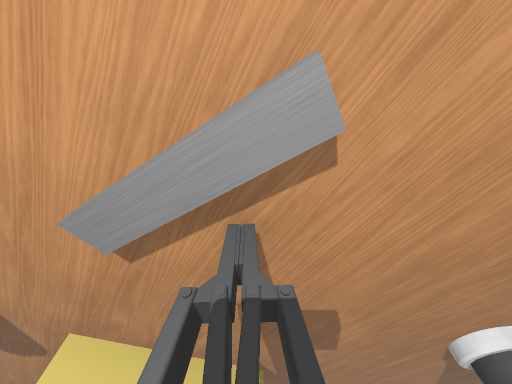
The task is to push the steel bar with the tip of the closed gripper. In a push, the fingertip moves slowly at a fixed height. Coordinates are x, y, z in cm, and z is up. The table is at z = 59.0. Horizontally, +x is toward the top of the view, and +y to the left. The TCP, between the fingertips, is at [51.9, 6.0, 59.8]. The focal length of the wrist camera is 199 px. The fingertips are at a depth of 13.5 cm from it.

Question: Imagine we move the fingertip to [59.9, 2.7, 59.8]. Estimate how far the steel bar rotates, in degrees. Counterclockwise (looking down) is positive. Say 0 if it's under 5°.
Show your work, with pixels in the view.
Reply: The push goes from [242, 235] to [308, 108].
In the view, it goes mostly up.
The center of mass is at [183, 178].
The push's line passes right of the center of mass.
Pushing up, right of the center of mass, turns it counterclockwise.
Answer: 14
